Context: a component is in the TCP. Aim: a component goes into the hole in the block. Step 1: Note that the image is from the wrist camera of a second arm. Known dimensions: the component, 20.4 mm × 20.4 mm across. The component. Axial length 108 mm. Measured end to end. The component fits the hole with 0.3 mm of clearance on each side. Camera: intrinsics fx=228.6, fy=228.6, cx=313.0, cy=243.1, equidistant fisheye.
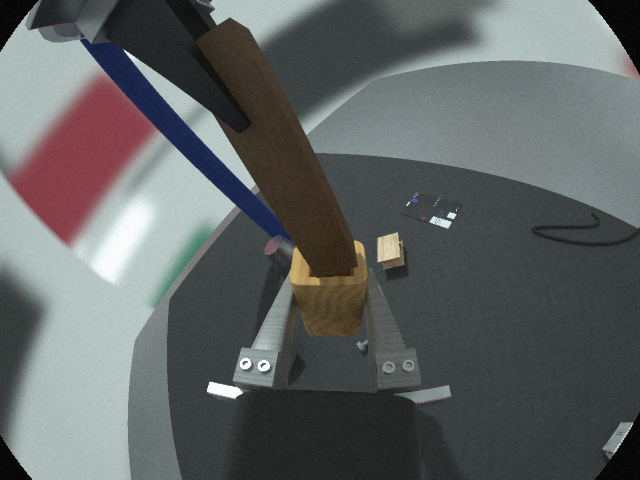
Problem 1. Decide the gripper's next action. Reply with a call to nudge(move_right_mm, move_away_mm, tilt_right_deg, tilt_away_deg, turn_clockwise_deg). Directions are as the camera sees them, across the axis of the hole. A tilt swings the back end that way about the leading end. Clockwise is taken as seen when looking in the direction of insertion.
nudge(-2.6, 2.6, 18, -3, 3)

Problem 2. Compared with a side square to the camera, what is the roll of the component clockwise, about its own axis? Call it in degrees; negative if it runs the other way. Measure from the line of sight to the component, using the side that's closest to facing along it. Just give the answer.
16
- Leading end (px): (336, 257)
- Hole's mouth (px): (331, 259)
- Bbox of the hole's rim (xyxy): [309, 245, 352, 276]
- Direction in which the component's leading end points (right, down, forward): [0.41, 0.70, 0.58]
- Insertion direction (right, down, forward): [0.11, 0.73, 0.68]
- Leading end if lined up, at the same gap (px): (330, 254)
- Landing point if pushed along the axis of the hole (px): (336, 263)
